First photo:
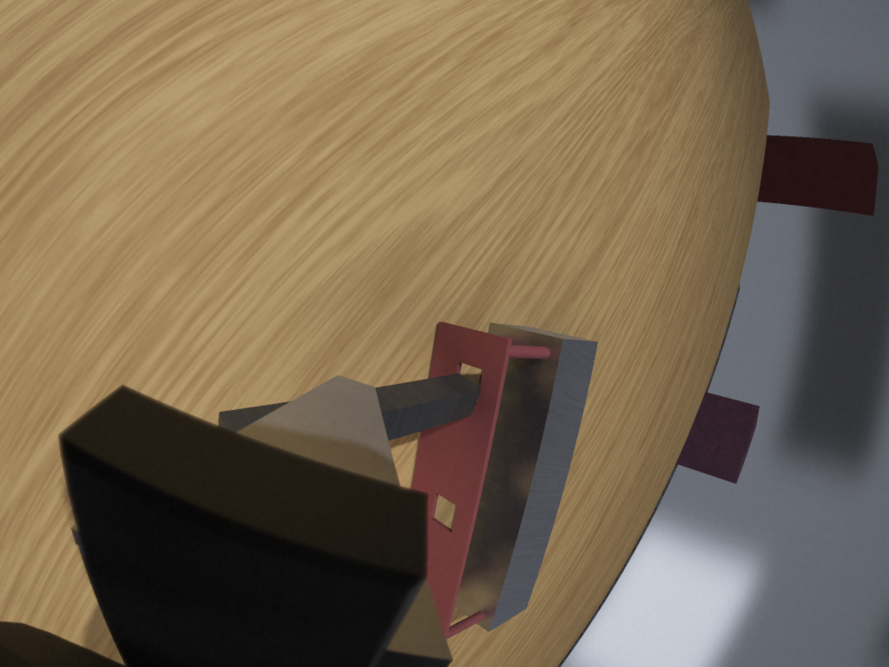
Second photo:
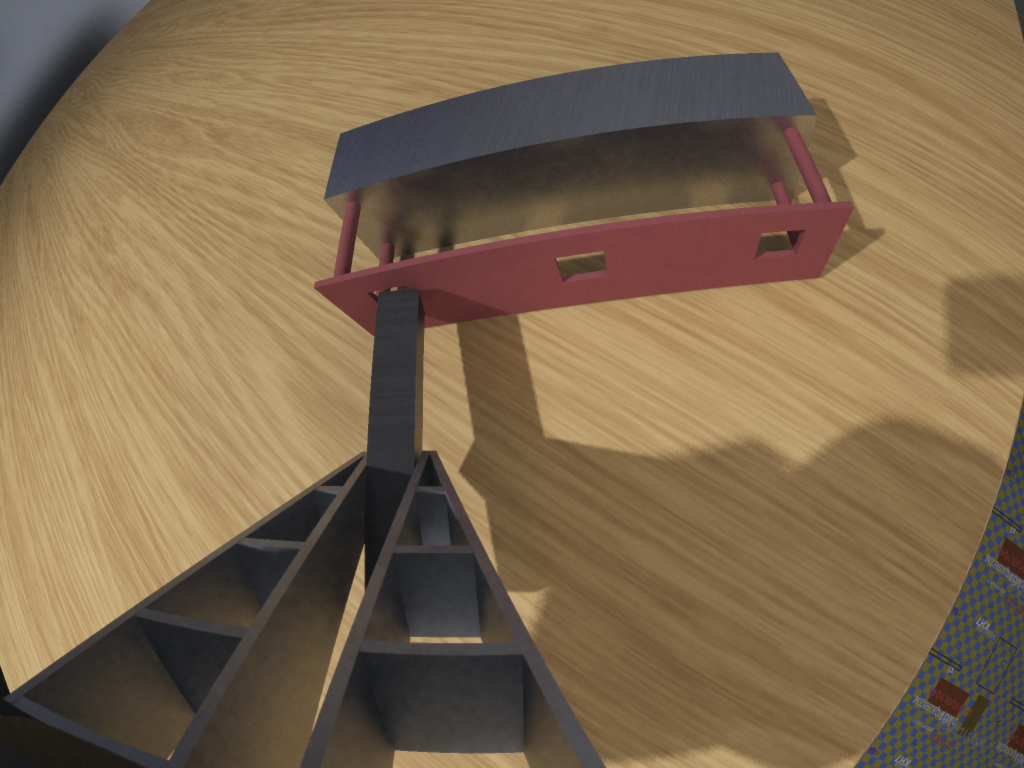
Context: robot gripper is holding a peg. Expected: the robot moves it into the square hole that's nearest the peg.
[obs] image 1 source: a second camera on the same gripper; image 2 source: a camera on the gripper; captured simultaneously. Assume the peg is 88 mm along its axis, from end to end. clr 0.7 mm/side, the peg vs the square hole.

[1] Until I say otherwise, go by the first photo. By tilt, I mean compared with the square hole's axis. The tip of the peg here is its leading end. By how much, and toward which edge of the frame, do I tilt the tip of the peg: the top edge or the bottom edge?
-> 6° toward the bottom edge
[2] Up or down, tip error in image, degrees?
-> Up 6°
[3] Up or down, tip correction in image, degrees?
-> Down 6°
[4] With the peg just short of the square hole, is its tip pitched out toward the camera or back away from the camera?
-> Back away from the camera
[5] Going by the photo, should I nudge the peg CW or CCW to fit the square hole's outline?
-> Nudge it 16° CCW.
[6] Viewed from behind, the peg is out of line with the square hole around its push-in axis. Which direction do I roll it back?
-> Counterclockwise
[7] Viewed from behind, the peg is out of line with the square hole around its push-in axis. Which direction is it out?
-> Clockwise
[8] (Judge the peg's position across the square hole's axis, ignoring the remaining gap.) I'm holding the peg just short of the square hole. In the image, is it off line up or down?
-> down
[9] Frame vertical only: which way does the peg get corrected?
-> Toward the top
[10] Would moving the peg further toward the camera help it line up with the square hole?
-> No
